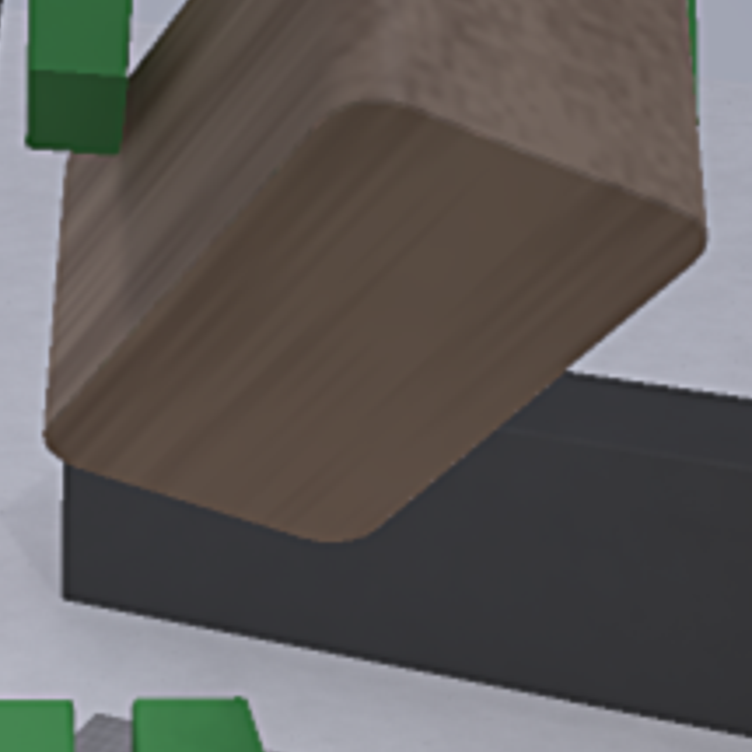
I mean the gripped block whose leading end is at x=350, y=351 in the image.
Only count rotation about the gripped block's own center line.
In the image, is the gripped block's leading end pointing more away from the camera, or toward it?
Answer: toward

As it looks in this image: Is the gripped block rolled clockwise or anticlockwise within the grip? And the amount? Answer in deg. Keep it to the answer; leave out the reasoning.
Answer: clockwise, 23°
